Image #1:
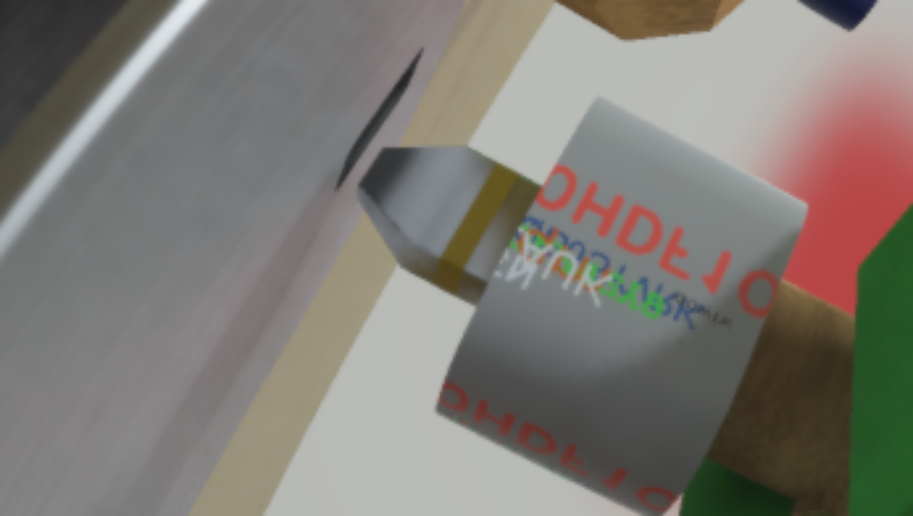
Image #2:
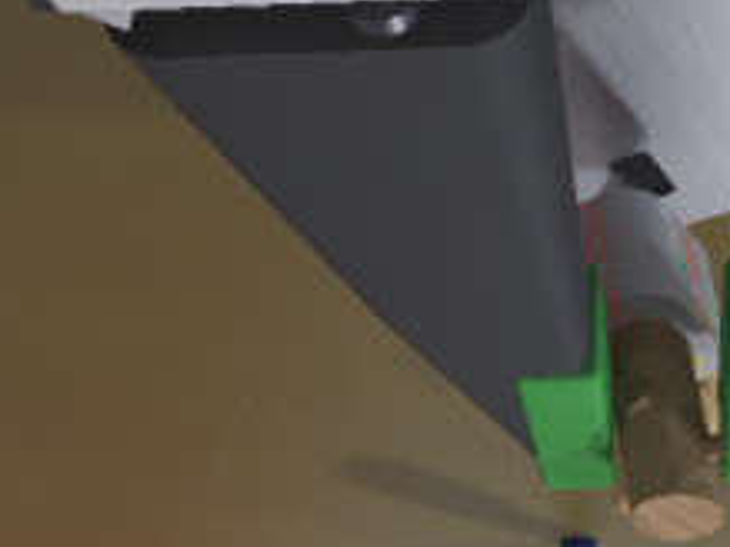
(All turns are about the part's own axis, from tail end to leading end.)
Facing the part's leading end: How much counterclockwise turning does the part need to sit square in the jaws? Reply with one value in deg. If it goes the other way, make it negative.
+27
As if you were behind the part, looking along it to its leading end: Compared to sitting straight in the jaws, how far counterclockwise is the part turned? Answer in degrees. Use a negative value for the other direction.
+27
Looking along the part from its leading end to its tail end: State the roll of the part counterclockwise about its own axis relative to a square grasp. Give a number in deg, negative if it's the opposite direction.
-27
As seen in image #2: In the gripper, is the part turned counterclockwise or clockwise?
Counterclockwise
